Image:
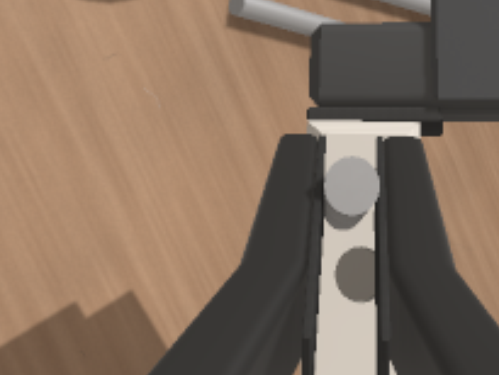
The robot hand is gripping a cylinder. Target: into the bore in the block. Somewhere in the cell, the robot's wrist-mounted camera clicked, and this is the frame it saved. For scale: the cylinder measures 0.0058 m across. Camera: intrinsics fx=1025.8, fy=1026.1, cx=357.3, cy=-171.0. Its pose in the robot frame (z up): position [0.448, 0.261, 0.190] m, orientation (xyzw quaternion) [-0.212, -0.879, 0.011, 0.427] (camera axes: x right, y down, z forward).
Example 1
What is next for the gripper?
Move the cylinder 3 mm right and 9 mm down in the image. Then guide it straight in.
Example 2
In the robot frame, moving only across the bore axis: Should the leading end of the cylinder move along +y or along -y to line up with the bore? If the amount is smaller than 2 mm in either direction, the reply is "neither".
+y
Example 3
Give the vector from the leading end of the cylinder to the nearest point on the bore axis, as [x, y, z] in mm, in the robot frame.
[4.0, 7.8, 2.5]
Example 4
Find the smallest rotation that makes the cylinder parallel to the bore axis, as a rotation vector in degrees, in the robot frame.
[0, 0, 0]
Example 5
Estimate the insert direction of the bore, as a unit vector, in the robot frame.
[-0.54, 0.50, -0.68]
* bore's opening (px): (360, 274)
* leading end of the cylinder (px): (343, 209)
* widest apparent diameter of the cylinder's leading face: 43 px
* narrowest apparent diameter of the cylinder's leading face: 40 px
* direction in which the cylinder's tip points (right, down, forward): [-0.03, 0.39, 0.92]
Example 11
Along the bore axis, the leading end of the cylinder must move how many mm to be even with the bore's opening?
Can't tell exactly when looking along the axis: about 0 to 8 mm. A side view would help.
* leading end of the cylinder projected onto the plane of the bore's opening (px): (342, 210)
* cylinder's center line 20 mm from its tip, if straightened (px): (345, 200)
